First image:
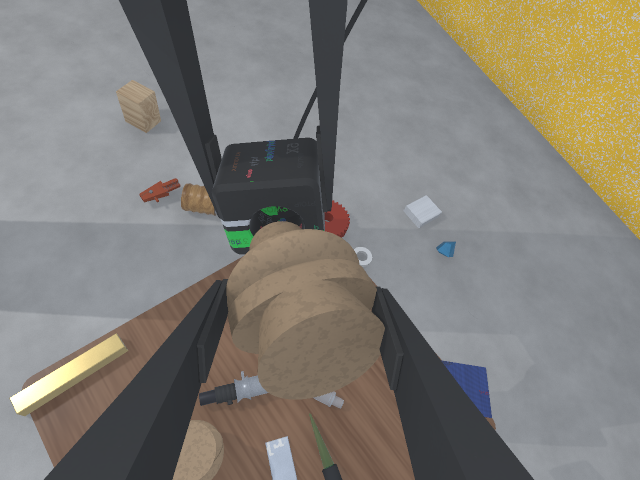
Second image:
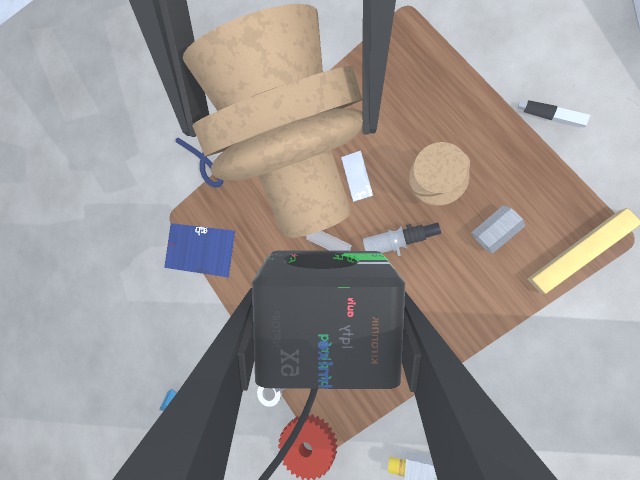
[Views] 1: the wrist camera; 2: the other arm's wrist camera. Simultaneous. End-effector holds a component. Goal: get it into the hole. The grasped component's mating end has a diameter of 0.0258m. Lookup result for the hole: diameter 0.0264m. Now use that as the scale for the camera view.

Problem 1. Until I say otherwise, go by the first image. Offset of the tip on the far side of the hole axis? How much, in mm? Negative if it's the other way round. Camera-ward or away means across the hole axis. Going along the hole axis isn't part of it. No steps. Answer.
-3
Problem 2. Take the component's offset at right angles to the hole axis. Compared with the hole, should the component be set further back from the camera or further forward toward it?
Further back
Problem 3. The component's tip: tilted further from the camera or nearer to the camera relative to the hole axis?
Further
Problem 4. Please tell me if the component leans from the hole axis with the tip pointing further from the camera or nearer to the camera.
Further
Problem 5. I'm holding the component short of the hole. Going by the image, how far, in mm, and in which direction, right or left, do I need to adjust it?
1 mm, left
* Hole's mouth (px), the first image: (277, 229)
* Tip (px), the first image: (277, 244)
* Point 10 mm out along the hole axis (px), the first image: (275, 244)
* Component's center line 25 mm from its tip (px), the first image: (293, 281)
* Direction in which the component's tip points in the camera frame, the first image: [-0.31, -0.59, 0.75]
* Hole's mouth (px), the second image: (321, 259)
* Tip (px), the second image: (316, 224)
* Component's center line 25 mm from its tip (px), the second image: (292, 155)
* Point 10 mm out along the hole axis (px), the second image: (321, 232)
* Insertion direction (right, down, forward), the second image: [0.00, 0.98, 0.18]
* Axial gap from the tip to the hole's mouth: 13 mm
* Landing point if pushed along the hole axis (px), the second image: (316, 261)
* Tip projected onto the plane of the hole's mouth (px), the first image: (279, 224)
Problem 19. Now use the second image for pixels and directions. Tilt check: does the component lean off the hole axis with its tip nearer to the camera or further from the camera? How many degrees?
5° further
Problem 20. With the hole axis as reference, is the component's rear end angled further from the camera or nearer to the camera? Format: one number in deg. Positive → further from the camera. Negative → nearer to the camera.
-5
